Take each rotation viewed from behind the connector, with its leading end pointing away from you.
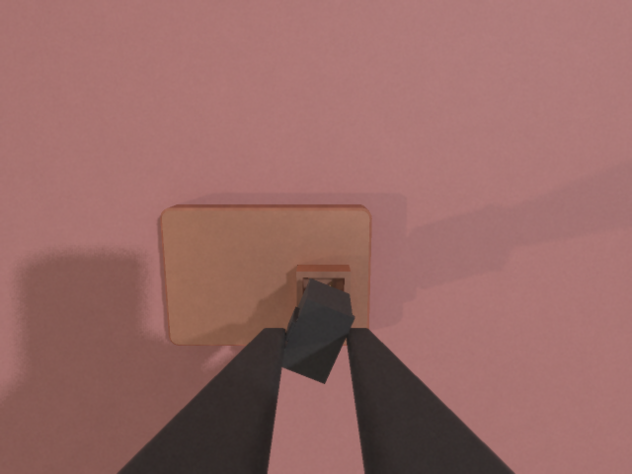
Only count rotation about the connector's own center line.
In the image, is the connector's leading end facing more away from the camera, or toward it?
away
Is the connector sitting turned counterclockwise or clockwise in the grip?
clockwise
